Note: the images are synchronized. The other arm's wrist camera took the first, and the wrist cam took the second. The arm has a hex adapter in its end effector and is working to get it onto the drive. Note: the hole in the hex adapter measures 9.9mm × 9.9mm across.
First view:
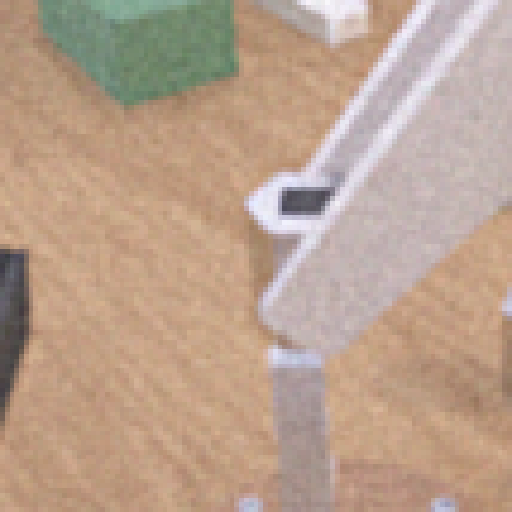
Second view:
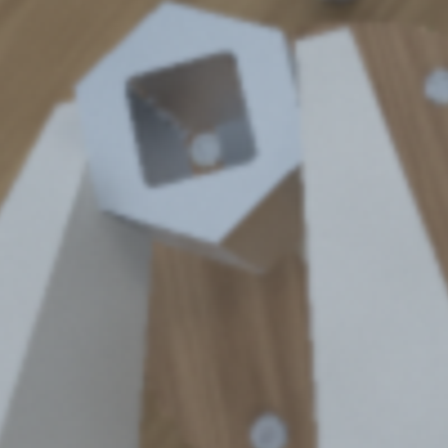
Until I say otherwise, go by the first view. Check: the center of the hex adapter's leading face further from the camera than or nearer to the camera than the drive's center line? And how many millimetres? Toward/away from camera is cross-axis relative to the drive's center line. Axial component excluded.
Nearer, 2.2 mm
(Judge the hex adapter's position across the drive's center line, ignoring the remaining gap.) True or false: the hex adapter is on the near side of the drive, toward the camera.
True
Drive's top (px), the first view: (297, 349)
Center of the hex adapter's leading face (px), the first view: (314, 321)
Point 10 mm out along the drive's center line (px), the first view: (294, 304)
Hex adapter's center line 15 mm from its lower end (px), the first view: (310, 251)
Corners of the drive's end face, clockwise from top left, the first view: (273, 334), (324, 333), (323, 365), (269, 365)
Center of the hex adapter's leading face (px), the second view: (241, 169)
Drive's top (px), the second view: (264, 144)
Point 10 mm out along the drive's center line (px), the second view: (248, 125)
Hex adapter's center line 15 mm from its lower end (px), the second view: (212, 140)
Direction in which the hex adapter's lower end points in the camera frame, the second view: [0.16, 0.34, 0.93]
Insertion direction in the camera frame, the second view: [0.15, 0.34, 0.93]
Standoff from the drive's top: 7.5 mm
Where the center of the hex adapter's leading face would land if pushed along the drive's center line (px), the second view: (253, 181)
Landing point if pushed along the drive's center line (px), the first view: (316, 355)
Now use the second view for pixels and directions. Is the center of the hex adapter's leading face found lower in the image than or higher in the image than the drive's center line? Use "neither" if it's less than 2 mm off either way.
Lower
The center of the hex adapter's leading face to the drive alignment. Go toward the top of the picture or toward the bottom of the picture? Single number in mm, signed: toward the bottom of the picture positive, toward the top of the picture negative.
-3.9
